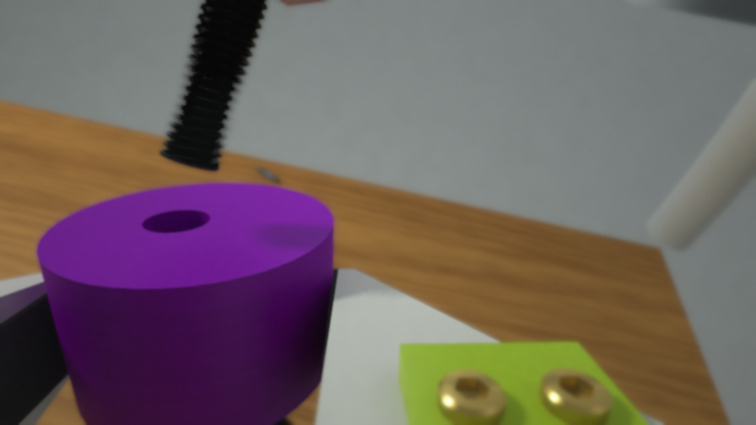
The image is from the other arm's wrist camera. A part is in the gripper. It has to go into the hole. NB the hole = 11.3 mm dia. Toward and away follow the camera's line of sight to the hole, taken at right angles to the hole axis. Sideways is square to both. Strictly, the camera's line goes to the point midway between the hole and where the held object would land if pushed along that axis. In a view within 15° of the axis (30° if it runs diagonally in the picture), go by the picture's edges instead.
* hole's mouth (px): [177, 220]
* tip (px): [189, 162]
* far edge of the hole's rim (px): [176, 210]
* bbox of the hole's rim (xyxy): [141, 209, 210, 233]
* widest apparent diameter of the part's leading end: 62 px
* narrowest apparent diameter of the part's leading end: 7 px
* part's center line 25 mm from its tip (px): [232, 16]
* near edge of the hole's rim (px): [177, 232]
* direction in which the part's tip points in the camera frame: [-0.32, 0.94, 0.11]
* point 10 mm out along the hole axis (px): [170, 166]
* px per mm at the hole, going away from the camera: 1.9
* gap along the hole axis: 11.3 mm
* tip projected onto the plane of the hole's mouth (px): [196, 224]
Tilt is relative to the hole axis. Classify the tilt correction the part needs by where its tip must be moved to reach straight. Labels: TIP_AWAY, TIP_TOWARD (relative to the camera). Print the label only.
TIP_AWAY
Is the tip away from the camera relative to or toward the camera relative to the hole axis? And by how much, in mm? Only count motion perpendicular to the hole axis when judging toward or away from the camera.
toward, 3.0 mm
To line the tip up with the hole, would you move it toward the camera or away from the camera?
away
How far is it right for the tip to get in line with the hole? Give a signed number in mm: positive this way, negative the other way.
-3.1
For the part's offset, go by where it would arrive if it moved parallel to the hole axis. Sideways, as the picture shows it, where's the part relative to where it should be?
Too far right
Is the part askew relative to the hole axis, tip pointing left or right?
left
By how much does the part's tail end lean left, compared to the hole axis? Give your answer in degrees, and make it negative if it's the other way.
-21
